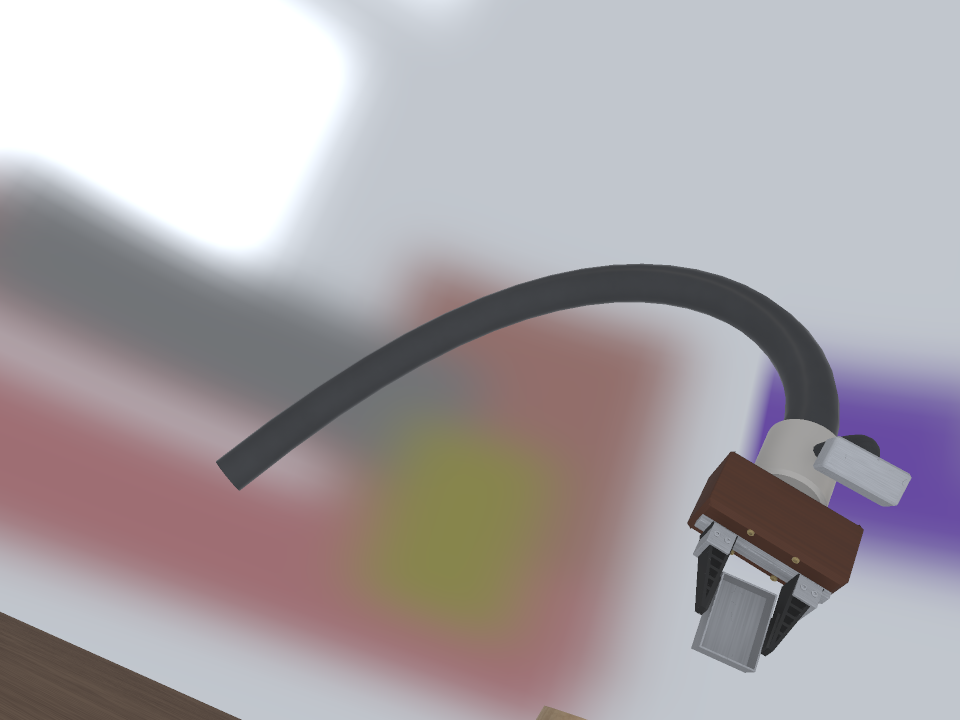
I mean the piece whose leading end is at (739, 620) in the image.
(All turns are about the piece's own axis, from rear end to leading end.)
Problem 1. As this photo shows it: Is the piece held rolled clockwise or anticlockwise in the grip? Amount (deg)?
anticlockwise, 9 deg
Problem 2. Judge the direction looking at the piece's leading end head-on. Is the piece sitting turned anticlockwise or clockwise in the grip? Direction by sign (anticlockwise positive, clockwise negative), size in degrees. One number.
+9
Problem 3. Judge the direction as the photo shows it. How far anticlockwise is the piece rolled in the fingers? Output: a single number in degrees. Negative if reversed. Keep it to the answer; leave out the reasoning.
+9
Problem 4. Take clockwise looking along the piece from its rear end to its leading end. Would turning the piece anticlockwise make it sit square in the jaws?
yes
